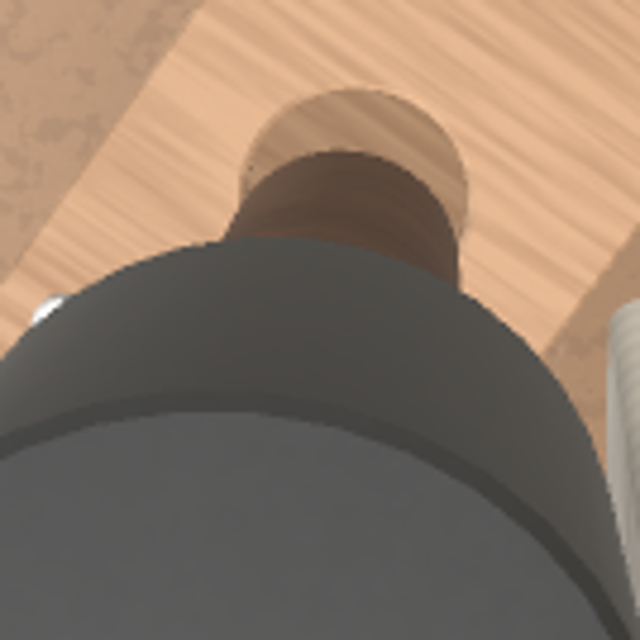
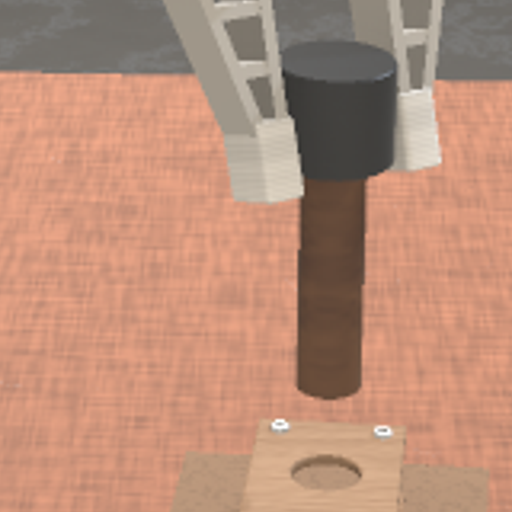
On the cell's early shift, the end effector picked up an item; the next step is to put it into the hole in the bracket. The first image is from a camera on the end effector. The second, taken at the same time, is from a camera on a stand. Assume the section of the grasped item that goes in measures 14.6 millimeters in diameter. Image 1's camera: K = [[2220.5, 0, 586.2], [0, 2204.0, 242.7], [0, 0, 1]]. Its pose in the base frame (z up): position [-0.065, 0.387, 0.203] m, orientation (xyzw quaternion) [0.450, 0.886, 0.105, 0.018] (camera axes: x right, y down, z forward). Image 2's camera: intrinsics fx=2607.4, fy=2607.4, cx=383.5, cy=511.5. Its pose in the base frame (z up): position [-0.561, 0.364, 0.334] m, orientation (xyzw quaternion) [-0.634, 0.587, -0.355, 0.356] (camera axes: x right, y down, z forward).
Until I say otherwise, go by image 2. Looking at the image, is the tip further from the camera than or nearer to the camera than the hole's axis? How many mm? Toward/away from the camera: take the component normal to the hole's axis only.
0.0 mm
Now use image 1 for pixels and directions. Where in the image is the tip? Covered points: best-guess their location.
(342, 265)
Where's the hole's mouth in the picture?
(357, 199)
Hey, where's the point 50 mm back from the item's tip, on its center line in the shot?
(285, 527)
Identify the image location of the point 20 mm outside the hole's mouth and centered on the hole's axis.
(344, 256)
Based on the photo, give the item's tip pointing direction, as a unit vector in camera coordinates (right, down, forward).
[-0.06, -0.20, 0.98]
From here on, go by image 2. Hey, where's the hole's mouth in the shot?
(326, 472)
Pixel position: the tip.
(328, 384)
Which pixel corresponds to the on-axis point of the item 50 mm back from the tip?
(333, 178)
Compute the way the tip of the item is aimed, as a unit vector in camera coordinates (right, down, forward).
[-0.03, 0.87, 0.49]
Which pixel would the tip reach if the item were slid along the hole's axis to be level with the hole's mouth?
(326, 472)
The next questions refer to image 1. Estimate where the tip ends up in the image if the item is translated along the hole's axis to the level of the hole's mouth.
(356, 199)
